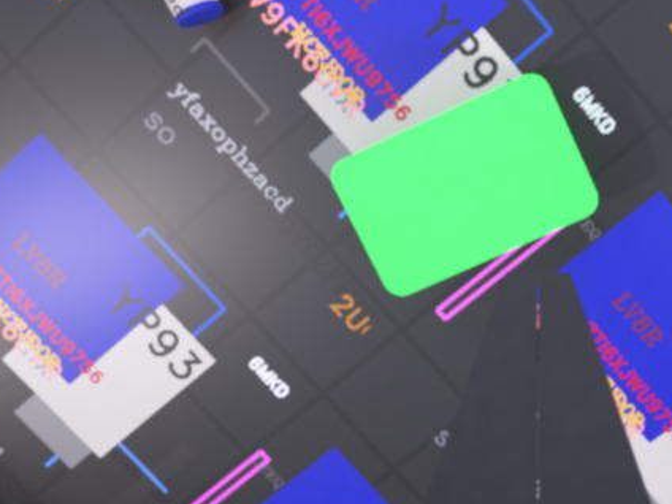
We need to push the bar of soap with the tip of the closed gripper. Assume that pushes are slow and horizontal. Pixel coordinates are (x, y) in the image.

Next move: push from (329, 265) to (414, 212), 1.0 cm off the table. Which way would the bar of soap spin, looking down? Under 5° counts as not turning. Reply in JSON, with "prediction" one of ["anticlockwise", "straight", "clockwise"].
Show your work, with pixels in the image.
In the image, it goes mostly right.
The center of mass is at (468, 181).
The push's line passes through the center of mass.
Pushing right, through the center of mass, slides it with almost no turn.
Answer: {"prediction": "straight"}
